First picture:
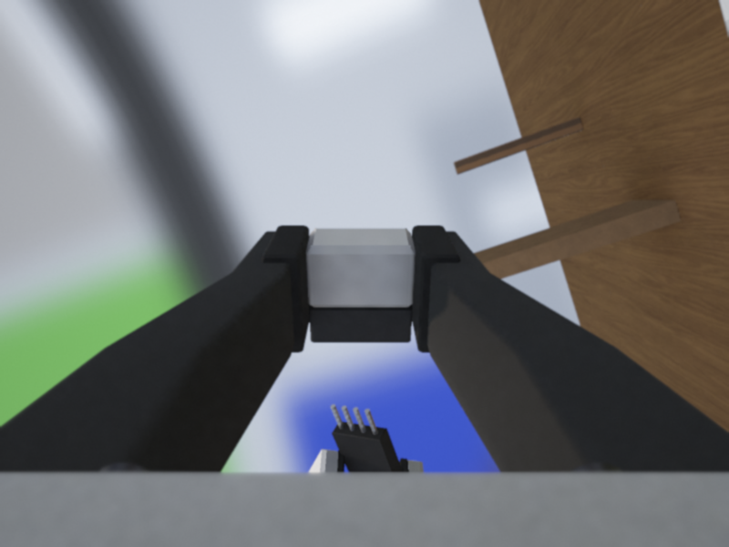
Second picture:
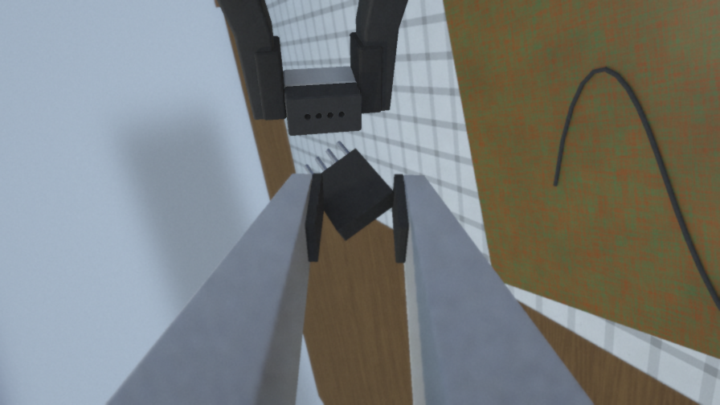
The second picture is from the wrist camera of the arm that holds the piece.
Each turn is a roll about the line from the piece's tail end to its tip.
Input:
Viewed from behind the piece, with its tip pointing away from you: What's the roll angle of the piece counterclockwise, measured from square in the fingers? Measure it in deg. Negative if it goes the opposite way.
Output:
26
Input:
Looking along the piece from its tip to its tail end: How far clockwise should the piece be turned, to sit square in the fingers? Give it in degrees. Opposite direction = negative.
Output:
-26
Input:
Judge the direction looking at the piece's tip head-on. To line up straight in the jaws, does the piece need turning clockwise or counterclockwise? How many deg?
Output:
counterclockwise, 26°
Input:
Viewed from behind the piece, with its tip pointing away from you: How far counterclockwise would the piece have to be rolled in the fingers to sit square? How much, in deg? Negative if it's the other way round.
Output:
-26
